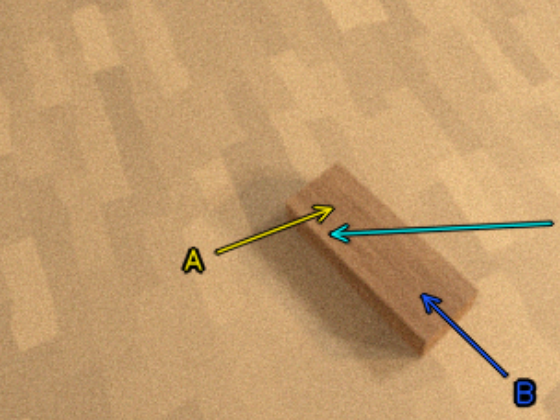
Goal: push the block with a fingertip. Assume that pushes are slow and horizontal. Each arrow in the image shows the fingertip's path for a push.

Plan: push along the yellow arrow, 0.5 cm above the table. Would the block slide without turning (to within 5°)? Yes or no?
No

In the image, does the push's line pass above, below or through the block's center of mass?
Above it

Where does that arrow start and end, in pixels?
From (217, 252) to (330, 208)
